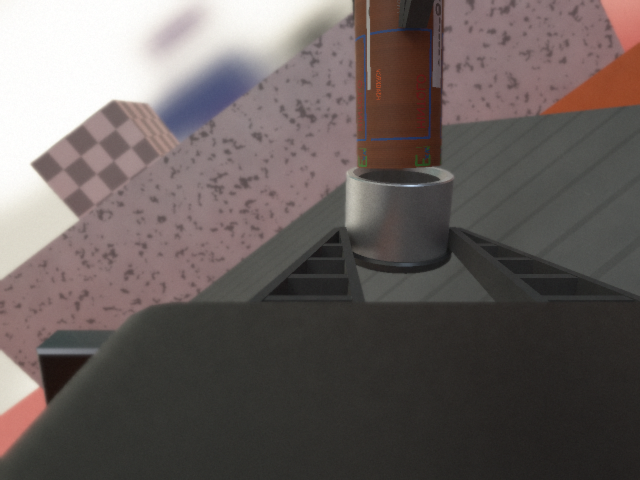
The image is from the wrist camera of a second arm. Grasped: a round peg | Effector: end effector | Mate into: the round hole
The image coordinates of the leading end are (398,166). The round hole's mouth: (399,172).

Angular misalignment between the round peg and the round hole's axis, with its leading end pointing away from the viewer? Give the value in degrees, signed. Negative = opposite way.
-8

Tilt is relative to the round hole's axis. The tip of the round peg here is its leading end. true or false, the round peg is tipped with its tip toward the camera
true

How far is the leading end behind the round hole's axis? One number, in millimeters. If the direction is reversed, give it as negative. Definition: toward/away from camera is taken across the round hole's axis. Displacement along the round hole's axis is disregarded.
-3

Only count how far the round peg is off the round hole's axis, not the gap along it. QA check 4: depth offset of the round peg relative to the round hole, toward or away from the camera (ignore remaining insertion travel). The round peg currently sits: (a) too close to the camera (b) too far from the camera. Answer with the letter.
a

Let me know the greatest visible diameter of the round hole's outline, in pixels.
83

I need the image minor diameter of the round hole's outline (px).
17

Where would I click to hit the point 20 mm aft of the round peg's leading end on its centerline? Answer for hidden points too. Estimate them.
(398,95)

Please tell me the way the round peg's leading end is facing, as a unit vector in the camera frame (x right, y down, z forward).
[0.03, 0.98, 0.20]

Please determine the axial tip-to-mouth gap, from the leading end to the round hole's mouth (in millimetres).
3

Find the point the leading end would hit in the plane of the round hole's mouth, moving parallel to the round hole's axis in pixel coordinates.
(398,175)
